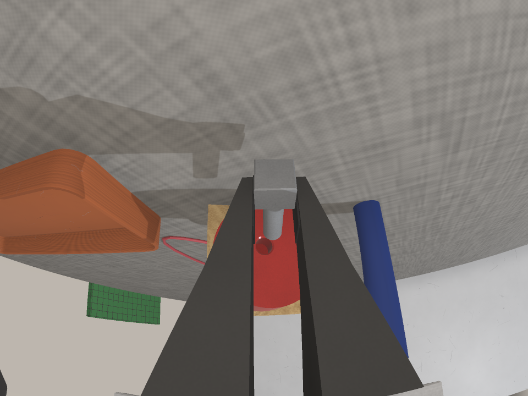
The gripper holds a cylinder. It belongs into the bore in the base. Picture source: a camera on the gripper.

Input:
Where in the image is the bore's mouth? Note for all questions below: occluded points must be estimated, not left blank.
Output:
[264, 245]
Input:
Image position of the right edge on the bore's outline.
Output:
[272, 245]
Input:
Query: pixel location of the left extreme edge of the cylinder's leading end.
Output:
[265, 233]
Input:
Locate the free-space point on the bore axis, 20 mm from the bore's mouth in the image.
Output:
[273, 233]
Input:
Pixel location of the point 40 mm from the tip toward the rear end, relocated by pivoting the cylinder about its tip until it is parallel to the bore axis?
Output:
[298, 196]
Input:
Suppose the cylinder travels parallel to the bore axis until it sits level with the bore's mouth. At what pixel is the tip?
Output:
[265, 243]
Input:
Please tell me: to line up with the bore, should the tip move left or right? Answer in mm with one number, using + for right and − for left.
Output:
-0.3
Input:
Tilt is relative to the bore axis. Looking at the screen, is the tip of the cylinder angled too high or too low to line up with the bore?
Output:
Too low
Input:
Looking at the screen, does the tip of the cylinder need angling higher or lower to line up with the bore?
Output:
Higher
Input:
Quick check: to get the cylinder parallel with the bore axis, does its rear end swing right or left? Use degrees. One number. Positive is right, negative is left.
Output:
+12
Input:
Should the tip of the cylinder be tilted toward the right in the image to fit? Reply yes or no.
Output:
no
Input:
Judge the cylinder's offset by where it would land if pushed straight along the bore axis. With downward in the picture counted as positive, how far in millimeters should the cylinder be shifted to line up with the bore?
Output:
+1.3 mm
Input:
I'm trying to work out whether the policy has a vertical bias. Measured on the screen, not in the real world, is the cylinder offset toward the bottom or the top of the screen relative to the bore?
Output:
Top
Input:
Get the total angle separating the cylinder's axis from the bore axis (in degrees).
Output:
16 degrees
